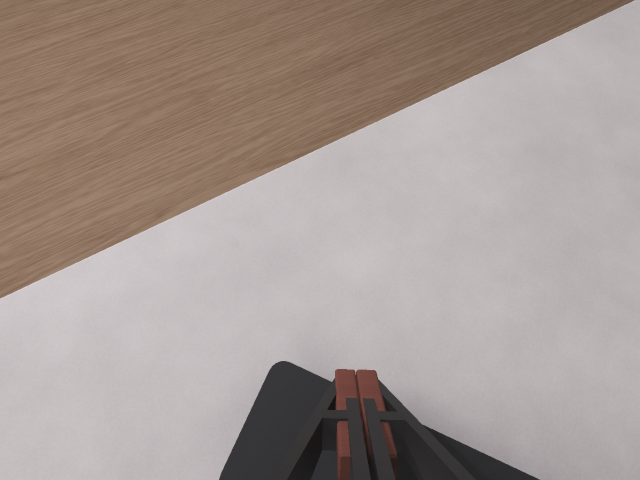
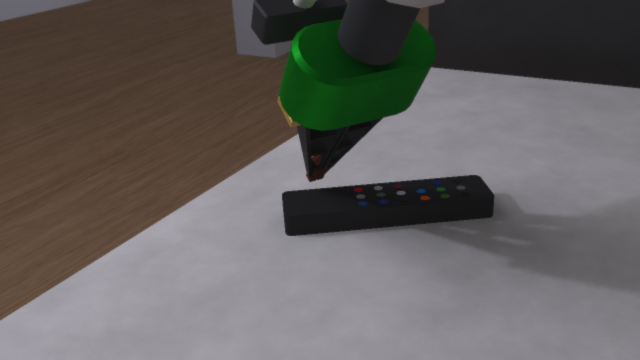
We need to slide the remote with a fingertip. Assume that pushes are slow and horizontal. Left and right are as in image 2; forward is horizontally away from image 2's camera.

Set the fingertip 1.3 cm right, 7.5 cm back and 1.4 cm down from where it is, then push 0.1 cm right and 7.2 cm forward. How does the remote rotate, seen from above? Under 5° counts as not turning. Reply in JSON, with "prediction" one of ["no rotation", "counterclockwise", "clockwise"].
{"prediction": "clockwise"}
